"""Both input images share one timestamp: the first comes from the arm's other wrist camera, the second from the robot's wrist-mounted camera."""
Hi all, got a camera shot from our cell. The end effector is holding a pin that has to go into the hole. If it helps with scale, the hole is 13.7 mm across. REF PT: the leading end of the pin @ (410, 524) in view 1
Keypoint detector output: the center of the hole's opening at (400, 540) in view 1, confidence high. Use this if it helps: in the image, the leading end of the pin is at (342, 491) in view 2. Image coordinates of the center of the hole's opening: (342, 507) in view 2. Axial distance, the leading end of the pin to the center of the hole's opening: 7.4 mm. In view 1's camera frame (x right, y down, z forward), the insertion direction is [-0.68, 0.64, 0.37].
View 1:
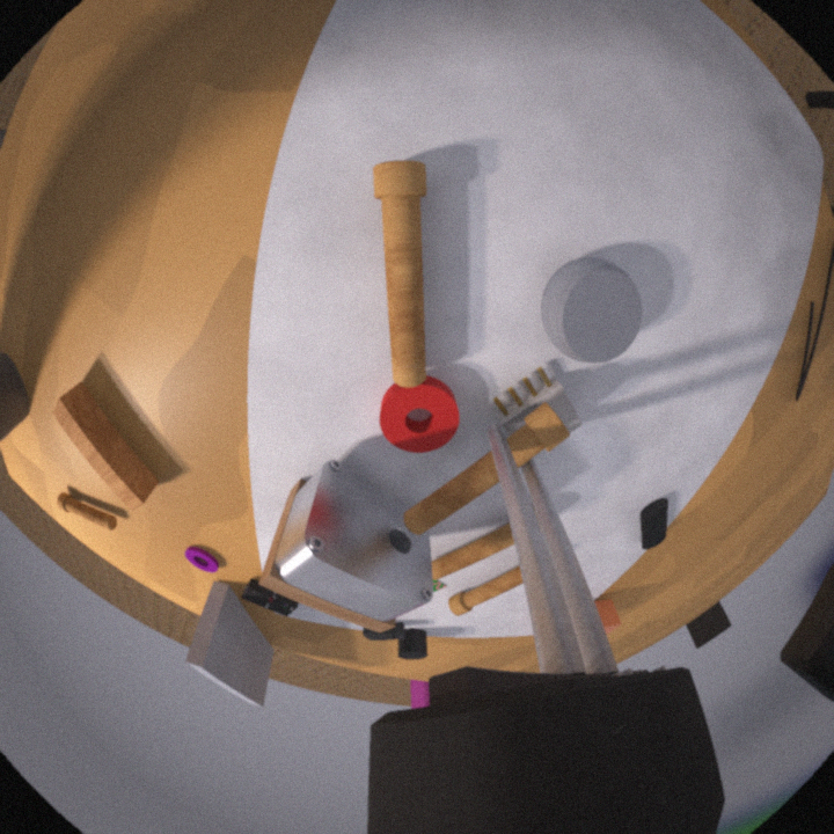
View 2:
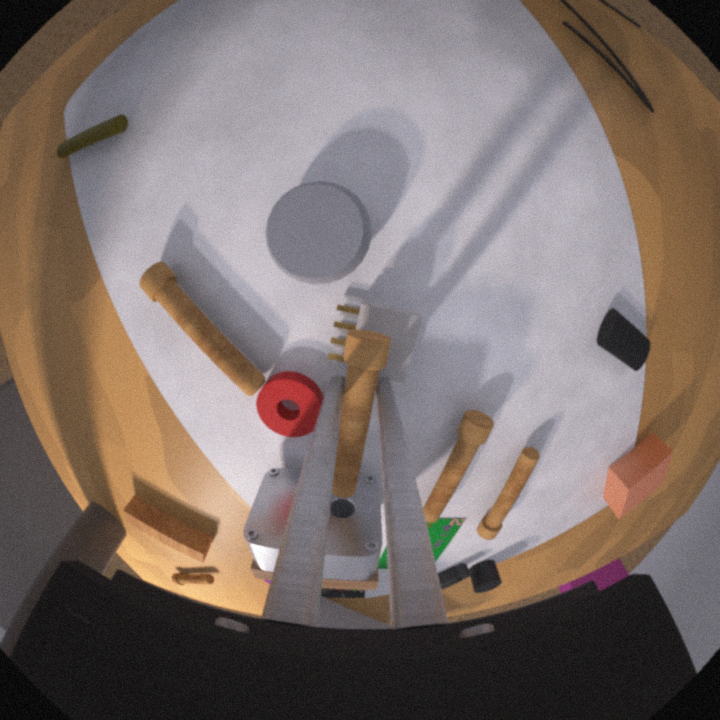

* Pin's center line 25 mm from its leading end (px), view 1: (450, 497)
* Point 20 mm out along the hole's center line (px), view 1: (429, 520)
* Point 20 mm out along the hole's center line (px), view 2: (342, 482)
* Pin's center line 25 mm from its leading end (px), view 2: (348, 455)
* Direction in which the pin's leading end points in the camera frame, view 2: [-0.15, 0.94, 0.29]
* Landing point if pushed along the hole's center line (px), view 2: (342, 500)
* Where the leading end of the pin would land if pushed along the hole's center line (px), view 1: (400, 531)
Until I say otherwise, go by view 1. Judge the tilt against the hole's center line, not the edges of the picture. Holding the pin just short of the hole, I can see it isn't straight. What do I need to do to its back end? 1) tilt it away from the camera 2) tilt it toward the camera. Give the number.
2
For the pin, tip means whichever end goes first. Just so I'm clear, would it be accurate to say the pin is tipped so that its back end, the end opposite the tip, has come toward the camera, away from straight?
No
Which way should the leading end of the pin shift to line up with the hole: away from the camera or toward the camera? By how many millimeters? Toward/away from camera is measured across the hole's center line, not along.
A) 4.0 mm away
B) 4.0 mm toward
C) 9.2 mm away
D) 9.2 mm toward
B
